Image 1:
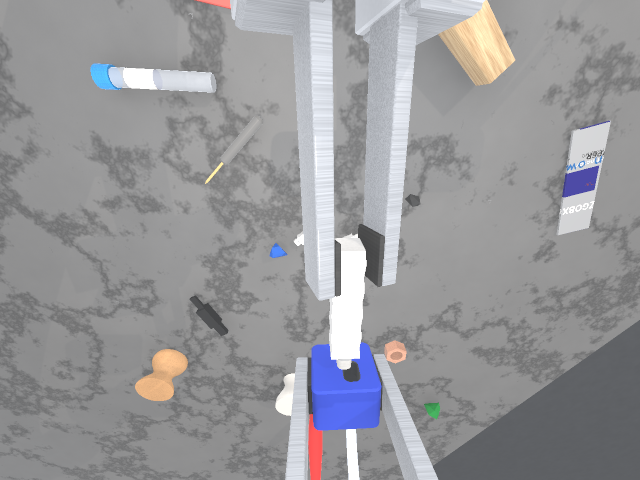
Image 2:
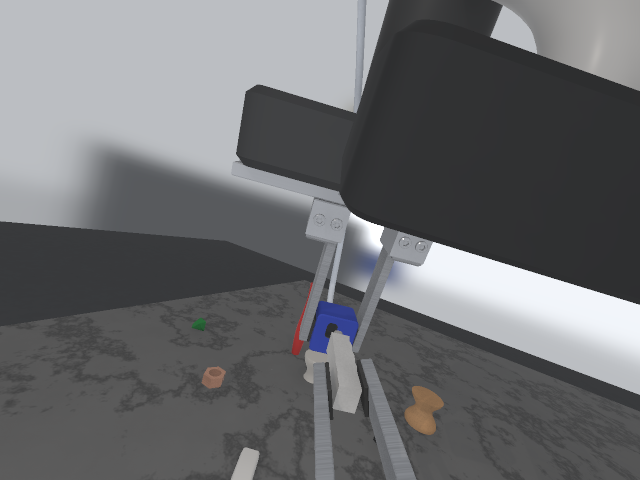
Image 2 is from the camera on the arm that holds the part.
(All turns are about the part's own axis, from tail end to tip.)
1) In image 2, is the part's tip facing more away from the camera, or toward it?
away

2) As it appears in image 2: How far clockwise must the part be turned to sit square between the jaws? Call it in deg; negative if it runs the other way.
-18
